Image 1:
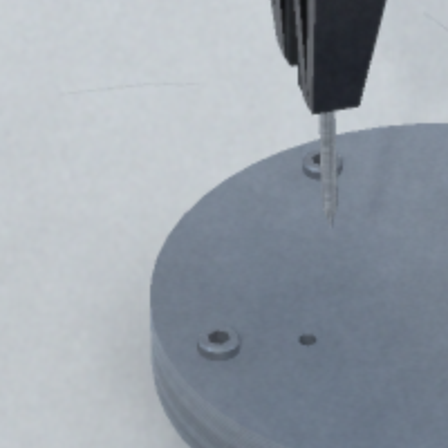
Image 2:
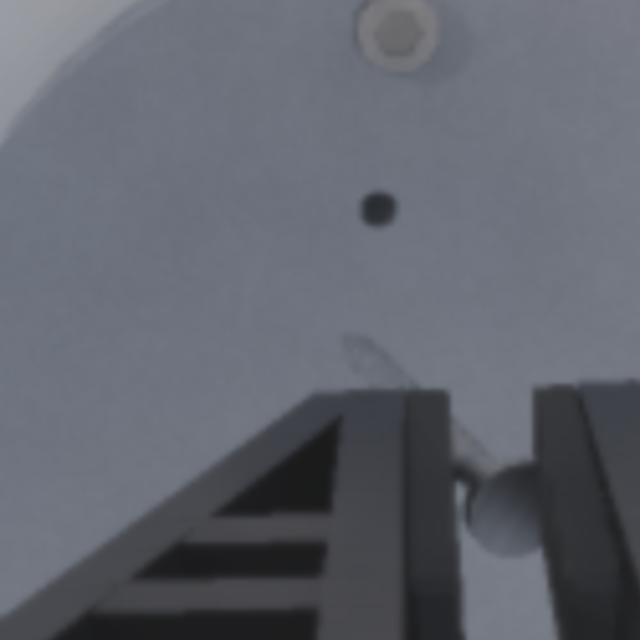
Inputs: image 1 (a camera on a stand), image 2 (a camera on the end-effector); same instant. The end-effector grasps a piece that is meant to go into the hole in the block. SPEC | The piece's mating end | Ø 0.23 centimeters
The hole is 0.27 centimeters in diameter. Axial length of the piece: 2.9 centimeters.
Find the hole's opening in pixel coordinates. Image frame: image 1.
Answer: [307, 339]
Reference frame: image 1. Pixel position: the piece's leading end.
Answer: [330, 226]
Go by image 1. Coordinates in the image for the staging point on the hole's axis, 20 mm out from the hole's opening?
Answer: [306, 229]
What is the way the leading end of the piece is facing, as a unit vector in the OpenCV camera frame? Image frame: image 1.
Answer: [0.02, 0.96, 0.26]
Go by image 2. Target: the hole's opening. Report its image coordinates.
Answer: [378, 209]
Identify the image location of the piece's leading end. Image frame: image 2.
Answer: [343, 335]
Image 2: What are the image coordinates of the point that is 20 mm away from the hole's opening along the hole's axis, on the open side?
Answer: [394, 282]
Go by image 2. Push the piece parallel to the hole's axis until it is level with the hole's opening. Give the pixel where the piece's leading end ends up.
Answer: [332, 248]
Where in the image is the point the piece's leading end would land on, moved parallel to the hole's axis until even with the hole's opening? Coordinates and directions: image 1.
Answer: [331, 350]
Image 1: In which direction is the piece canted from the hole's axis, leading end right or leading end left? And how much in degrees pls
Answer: 1.6° right
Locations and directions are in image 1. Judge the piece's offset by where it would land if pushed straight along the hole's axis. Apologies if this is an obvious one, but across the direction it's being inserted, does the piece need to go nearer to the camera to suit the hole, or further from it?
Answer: further
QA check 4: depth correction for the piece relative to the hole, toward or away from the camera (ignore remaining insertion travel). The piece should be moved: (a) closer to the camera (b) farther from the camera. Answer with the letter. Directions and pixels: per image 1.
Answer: b
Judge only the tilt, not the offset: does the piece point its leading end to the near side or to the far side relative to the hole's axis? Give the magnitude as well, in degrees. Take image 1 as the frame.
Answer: 15.6° to the near side
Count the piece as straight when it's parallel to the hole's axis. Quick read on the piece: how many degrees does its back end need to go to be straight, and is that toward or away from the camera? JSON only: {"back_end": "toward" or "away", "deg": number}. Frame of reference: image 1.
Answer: {"back_end": "toward", "deg": 15.6}
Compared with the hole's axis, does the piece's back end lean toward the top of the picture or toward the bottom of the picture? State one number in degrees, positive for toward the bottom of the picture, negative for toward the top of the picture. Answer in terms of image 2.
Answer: 1.7
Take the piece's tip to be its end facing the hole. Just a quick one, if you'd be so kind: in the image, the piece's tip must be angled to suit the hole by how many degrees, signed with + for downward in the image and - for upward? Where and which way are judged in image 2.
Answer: +1.7°
